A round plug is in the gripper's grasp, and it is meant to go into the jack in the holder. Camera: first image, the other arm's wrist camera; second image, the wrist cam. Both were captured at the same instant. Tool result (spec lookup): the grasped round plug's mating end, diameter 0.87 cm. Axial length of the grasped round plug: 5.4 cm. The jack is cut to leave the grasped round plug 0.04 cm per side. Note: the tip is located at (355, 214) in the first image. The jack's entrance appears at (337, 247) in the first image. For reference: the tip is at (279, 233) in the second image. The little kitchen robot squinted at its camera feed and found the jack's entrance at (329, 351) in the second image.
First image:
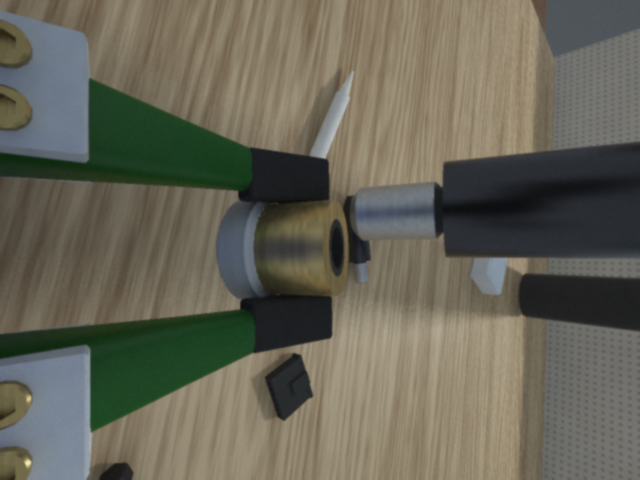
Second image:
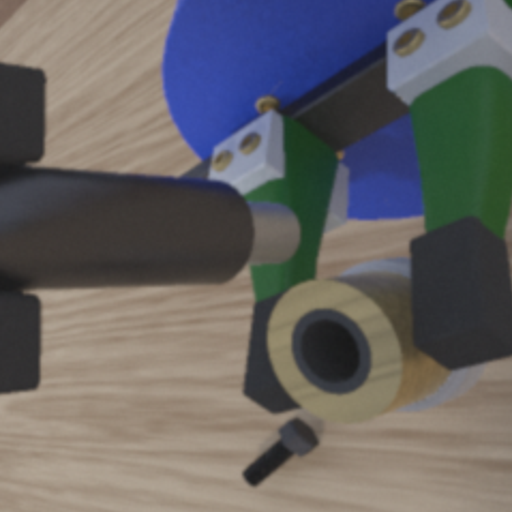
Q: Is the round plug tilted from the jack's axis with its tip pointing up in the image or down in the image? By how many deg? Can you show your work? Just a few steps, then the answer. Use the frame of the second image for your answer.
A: Tip at (279, 233)
30 mm back along its center line: (119, 230)
If it were straight, that would be at (128, 249)
The difference has a component of 21.6 px up in the image
At about 8.13 px/mm, that's 21.6 / 8.13 = 2.7 mm
Its back end leans asin(2.7 / 30) = 5° that way, so its tip points down in the image
So: Down, 5°

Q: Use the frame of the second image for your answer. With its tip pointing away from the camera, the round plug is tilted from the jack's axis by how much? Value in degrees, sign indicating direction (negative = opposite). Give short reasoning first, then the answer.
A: Tip at (279, 233)
30 mm back along its center line: (119, 230)
If it were straight, that would be at (128, 249)
The difference has a component of 4.7 px away from the camera
At about 5.74 px/mm, that's 4.7 / 5.74 = 0.8 mm
Its back end leans asin(0.8 / 30) = 2° that way, so its tip points toward the camera
So: -2
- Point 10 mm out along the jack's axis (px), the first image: (382, 246)
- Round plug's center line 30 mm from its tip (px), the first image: (576, 203)
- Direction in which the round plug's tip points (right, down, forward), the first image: [-0.92, 0.02, 0.40]
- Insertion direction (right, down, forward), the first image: [-0.95, 0.03, 0.31]
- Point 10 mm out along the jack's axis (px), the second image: (288, 362)
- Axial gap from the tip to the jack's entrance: 8.0 mm
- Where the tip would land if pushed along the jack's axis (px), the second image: (312, 230)
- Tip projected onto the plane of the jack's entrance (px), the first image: (310, 216)

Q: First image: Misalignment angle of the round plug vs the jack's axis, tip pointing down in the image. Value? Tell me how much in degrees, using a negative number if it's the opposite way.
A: 0
